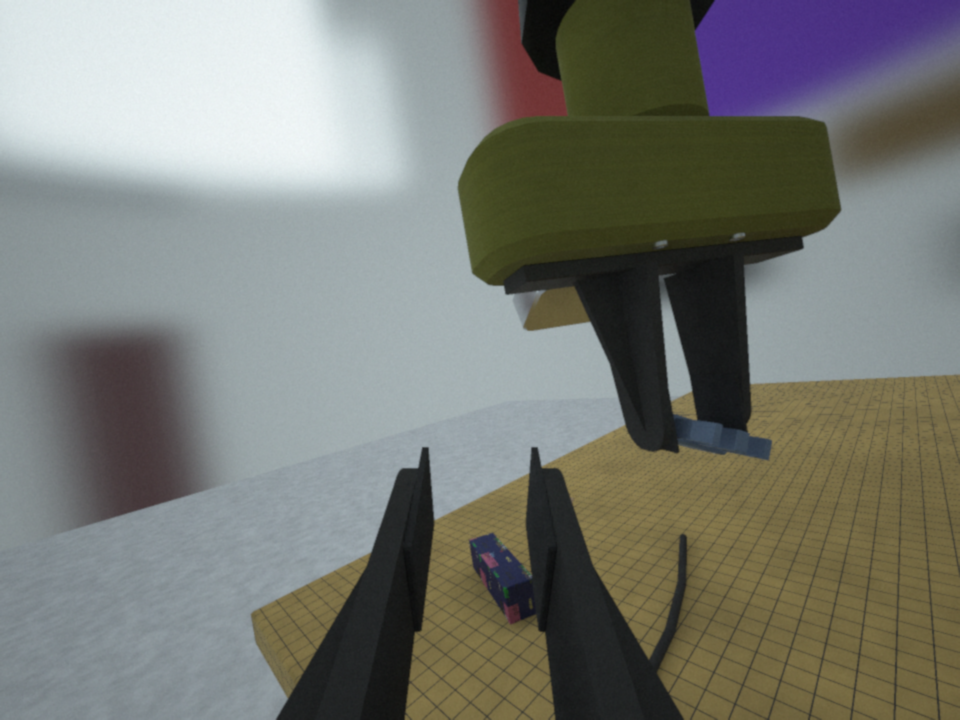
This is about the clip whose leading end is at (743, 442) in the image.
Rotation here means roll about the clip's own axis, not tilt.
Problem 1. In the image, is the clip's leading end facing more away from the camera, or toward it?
Toward
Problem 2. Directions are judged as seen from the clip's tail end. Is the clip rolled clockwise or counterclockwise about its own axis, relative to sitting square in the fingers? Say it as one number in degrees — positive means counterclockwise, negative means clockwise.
+26
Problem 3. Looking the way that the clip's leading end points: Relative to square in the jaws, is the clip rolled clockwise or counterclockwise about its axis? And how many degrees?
Counterclockwise, 26°
